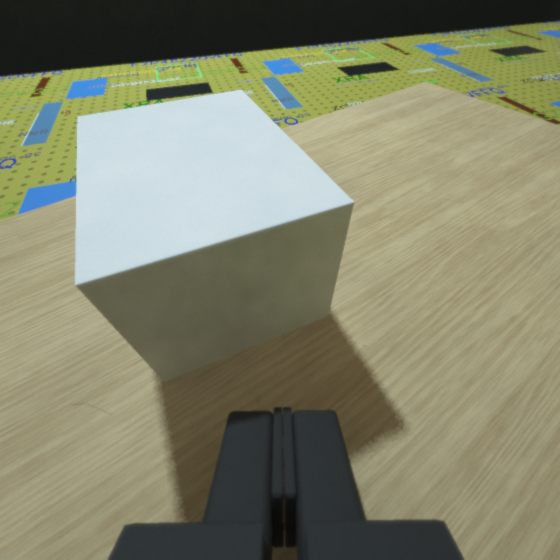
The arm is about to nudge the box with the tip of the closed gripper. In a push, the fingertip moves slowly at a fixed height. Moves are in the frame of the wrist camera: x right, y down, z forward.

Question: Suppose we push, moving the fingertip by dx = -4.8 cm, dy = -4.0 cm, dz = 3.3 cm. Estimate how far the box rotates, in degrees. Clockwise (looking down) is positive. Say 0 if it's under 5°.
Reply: 30

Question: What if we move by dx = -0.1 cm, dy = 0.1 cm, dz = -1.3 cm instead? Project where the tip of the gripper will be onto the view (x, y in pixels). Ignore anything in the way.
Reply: (279, 458)

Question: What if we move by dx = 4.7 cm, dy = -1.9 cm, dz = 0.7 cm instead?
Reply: (431, 355)
